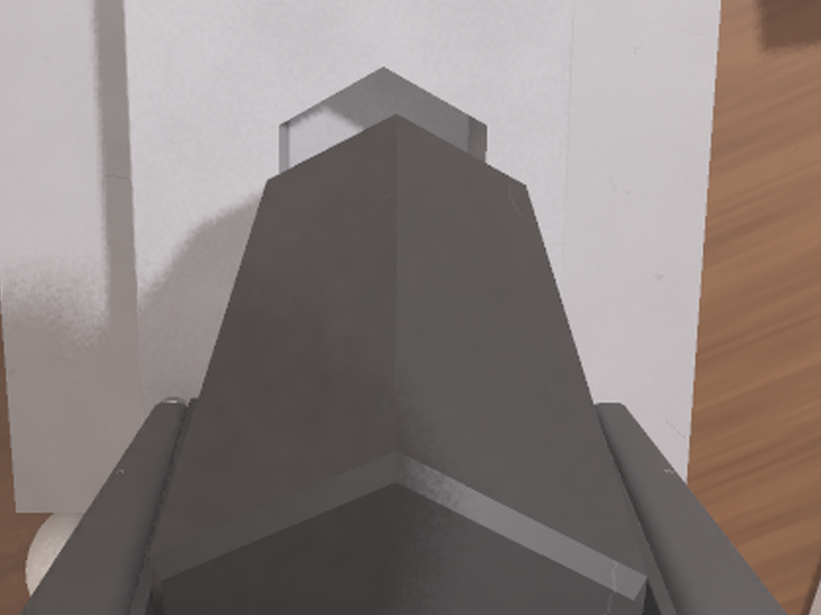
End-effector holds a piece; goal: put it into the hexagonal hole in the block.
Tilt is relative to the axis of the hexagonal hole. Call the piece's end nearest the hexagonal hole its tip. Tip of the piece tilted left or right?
Right
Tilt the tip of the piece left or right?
Left
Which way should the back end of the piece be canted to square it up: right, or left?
It should be canted right.
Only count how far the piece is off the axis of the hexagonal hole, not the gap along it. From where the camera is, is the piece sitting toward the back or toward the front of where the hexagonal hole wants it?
front
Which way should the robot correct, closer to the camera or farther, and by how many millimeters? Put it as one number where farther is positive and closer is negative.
+2 mm
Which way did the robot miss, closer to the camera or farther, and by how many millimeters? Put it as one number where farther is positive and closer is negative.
-2 mm
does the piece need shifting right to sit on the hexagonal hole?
no
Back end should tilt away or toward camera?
toward
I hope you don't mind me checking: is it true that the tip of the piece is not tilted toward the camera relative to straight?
No
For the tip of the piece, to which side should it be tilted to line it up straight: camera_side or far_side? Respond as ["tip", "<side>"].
["tip", "far_side"]
